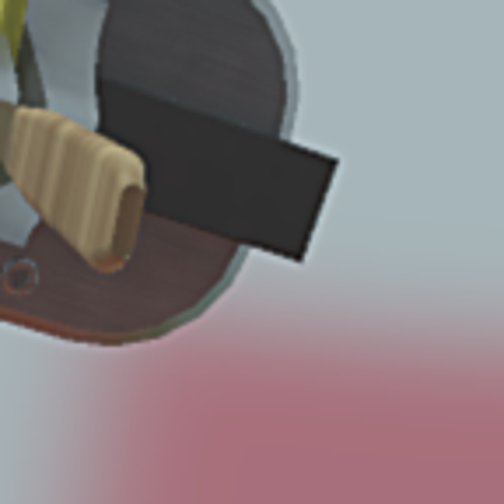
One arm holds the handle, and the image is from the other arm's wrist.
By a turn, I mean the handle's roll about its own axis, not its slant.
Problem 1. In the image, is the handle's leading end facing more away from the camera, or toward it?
Toward

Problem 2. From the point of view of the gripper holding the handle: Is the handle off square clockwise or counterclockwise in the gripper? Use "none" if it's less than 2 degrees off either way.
Clockwise

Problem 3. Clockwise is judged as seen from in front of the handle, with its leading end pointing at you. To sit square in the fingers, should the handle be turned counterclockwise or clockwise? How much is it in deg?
Clockwise, 7.7 degrees

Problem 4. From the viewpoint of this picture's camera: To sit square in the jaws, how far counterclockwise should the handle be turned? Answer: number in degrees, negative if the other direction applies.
-7.7

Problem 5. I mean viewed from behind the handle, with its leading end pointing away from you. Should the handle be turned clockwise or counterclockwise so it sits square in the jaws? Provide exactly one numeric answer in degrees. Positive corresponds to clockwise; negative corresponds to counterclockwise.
-7.7
